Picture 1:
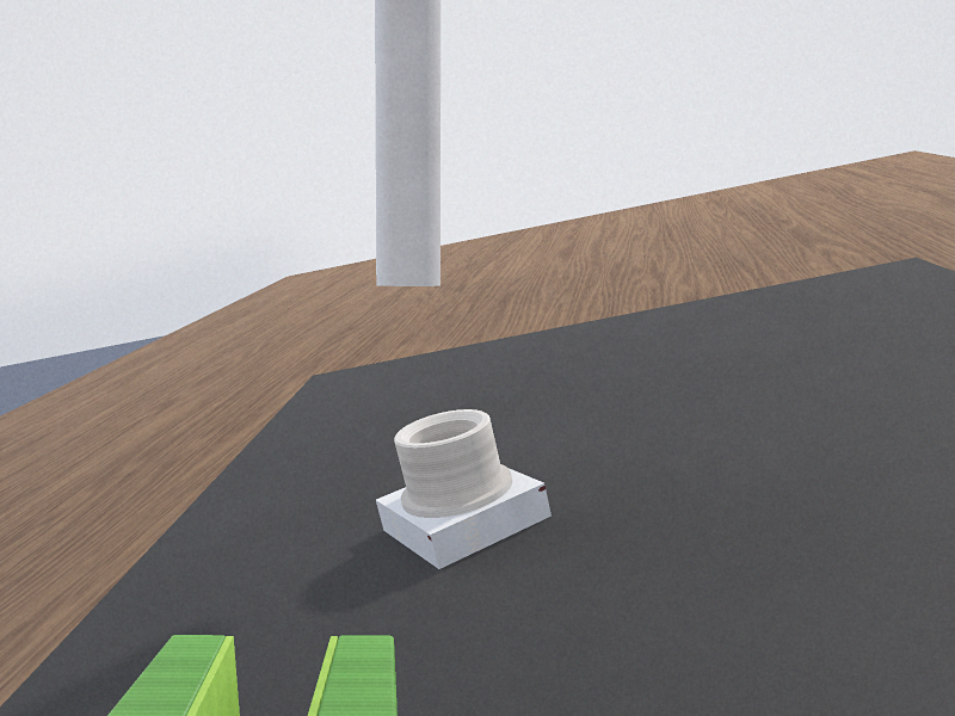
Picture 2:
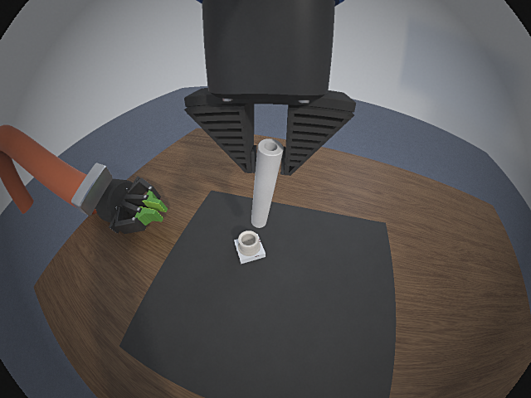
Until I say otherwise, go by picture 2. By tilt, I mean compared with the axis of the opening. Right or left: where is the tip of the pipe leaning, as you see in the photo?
left

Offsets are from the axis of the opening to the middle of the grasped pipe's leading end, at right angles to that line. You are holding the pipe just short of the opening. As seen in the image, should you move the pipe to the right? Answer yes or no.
No

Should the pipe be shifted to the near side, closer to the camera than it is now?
No

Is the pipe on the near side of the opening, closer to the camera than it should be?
Yes

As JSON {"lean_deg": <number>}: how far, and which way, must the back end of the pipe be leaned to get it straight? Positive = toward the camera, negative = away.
{"lean_deg": -15}
